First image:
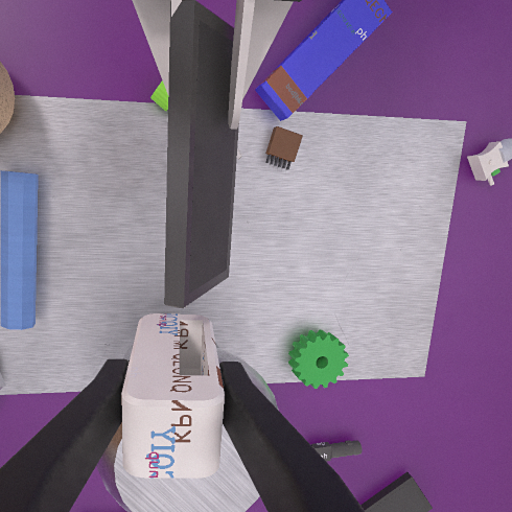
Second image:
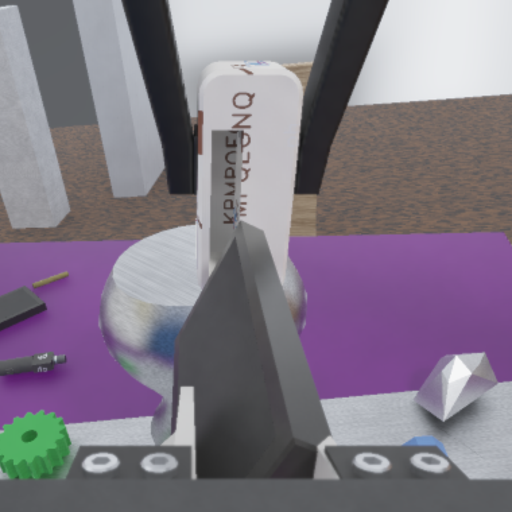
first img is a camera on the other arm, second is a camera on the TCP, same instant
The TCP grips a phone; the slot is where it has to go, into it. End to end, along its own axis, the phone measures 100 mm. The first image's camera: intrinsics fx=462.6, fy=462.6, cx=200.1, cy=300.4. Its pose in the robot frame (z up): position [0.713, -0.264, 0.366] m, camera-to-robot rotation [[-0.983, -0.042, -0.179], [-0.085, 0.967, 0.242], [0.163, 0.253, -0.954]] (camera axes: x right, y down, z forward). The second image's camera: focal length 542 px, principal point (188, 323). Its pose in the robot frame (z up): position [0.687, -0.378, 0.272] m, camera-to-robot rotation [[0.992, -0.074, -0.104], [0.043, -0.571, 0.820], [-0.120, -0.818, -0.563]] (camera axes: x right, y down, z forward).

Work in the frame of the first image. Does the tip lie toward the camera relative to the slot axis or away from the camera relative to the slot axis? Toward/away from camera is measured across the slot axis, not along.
Away

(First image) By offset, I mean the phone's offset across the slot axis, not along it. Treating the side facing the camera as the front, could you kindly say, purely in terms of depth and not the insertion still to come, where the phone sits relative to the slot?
Behind it

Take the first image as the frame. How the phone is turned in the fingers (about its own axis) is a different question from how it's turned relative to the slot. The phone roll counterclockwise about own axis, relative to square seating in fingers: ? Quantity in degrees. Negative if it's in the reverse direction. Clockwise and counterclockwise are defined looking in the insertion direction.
-25

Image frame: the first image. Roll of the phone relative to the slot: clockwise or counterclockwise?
Clockwise

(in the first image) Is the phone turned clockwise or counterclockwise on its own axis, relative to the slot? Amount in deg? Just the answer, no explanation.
Clockwise, 25°

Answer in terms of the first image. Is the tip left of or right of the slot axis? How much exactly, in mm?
Right, 1.9 mm

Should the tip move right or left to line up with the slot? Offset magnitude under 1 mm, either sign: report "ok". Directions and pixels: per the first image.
Left

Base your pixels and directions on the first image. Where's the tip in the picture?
(199, 290)

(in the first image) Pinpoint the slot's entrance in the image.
(192, 344)

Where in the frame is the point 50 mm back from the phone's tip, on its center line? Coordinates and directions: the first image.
(205, 167)

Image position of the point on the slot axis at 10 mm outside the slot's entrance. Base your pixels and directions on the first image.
(193, 319)

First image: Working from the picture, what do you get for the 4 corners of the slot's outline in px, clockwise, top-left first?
(179, 319), (202, 320), (209, 375), (179, 375)

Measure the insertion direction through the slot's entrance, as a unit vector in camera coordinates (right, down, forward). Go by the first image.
[-0.04, 0.95, 0.32]

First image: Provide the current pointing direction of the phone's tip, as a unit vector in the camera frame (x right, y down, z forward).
[-0.04, 0.95, 0.32]

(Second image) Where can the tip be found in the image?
(216, 287)

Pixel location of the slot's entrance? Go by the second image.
(225, 208)

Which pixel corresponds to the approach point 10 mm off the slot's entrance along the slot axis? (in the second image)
(226, 218)

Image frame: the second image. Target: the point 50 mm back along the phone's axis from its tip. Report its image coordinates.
(225, 375)

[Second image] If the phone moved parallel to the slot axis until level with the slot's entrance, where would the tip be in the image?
(214, 269)

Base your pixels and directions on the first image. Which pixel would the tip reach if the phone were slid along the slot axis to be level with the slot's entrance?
(198, 322)

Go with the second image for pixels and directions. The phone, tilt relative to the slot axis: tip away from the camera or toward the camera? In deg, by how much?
0°
